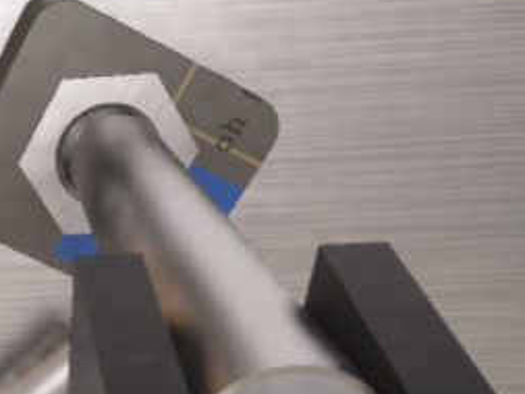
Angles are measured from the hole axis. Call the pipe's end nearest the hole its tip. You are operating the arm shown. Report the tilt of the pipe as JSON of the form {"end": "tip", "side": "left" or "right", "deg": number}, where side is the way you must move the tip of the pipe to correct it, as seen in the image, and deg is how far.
{"end": "tip", "side": "left", "deg": 2.2}

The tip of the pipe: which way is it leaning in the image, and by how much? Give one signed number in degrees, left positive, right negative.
-2.2°

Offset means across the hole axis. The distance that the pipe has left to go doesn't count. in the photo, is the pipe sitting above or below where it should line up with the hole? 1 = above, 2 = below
1
